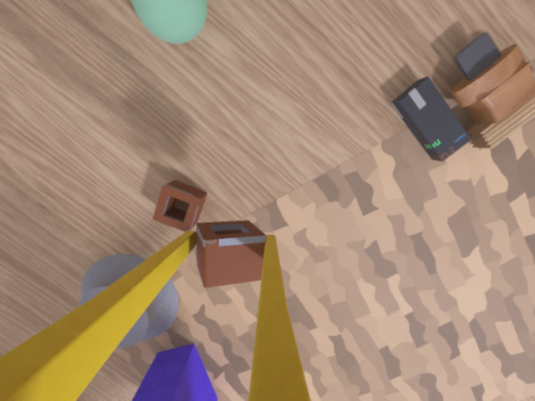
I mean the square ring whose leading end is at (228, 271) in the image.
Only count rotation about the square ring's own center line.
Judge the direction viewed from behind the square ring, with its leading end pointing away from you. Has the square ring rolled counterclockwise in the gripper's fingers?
Yes
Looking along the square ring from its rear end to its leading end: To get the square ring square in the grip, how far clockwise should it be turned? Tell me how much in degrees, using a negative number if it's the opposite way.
+22
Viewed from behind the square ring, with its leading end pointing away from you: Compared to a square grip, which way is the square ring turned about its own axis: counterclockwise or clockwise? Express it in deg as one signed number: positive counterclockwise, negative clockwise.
+22
